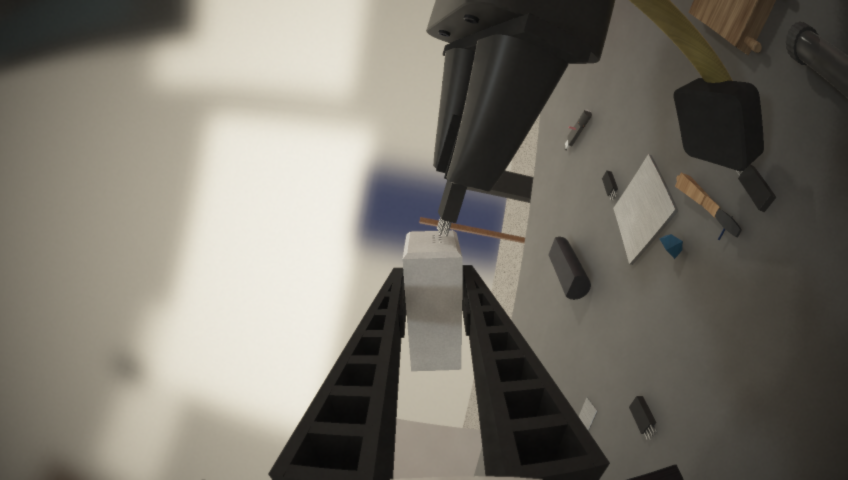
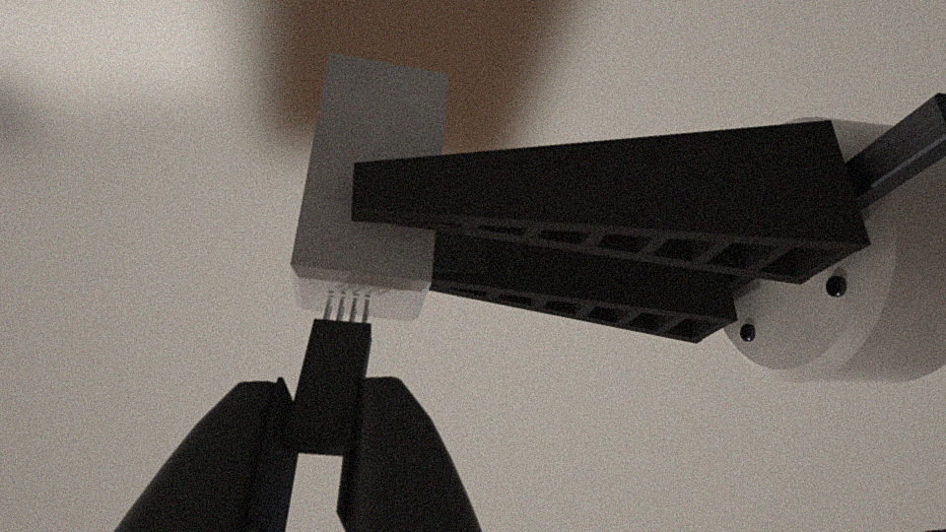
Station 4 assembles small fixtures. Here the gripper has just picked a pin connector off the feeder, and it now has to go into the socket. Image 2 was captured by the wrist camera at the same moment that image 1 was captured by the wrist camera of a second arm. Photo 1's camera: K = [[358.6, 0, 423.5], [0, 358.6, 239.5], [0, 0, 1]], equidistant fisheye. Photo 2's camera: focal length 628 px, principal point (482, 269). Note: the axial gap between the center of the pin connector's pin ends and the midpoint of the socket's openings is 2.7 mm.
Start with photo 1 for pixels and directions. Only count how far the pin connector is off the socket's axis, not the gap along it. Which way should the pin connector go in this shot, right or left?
It should go left.

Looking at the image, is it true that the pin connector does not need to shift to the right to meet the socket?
Yes

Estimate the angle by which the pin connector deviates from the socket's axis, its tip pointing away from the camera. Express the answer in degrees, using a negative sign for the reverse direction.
-3

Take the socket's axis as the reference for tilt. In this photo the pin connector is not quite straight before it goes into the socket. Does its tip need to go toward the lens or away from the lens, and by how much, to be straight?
Away from the lens, 3°

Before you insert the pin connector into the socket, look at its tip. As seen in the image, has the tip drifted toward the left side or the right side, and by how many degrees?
The left side, 18 degrees

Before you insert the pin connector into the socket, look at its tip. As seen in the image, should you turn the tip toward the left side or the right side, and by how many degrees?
The right side, 18 degrees

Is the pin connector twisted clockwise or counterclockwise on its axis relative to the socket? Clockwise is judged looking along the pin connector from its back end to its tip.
Counterclockwise
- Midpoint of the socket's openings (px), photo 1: (437, 238)
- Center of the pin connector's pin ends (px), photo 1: (442, 232)
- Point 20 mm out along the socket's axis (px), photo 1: (435, 190)
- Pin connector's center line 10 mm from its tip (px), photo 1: (449, 209)
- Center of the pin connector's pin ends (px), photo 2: (348, 304)
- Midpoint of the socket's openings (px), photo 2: (349, 296)
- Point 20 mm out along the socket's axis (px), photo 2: (336, 390)
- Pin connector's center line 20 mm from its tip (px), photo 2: (331, 388)
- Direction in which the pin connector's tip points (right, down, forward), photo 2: [0.02, -0.74, 0.68]
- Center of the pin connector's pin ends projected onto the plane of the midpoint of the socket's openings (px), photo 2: (350, 292)
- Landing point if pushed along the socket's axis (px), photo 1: (442, 238)

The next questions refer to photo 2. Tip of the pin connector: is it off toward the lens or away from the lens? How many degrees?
Away from the lens, 18°

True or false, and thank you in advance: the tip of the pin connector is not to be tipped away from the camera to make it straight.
True
